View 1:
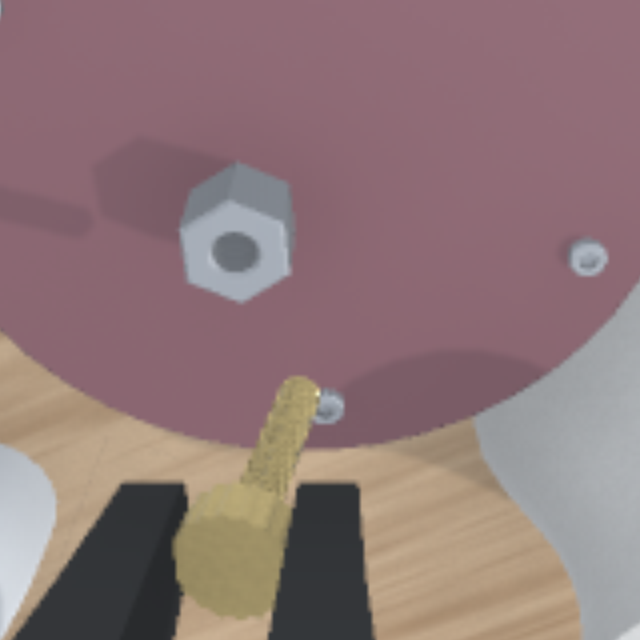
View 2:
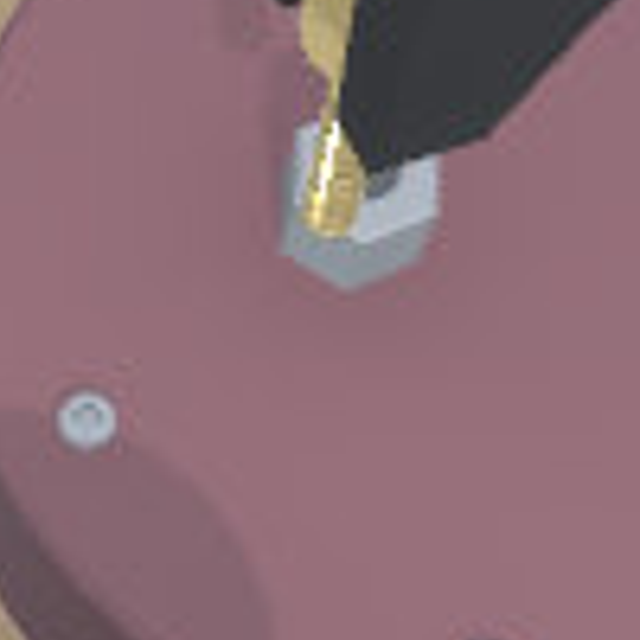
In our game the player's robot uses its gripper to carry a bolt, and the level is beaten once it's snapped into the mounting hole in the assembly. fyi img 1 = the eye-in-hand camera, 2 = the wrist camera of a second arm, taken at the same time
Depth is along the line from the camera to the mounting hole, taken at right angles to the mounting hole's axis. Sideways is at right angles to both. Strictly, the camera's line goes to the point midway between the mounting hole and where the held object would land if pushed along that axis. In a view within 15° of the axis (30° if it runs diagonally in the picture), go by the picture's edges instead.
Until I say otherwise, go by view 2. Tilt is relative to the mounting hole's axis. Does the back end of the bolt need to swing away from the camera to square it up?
No

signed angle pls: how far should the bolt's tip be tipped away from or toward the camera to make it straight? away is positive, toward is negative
+11°

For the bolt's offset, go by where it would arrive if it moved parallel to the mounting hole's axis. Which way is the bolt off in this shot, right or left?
It's off to the left.
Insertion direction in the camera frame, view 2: [0.00, 0.28, 0.96]
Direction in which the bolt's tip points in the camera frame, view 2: [0.00, 0.46, 0.89]
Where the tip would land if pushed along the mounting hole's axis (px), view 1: [306, 323]
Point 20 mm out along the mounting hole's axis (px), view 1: [206, 389]

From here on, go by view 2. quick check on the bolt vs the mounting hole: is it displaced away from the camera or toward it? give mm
toward the camera, 11 mm

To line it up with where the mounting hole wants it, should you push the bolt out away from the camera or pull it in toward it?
Push out

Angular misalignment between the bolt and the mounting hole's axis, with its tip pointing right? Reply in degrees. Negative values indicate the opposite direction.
4
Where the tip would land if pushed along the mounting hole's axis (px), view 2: [303, 285]
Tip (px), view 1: [300, 393]
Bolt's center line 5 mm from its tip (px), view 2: [340, 169]
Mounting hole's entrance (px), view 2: [368, 167]
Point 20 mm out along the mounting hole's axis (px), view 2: [423, 21]
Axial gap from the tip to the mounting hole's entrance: 11 mm
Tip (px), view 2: [328, 216]
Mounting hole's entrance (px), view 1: [234, 254]
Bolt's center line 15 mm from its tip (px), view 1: [255, 506]
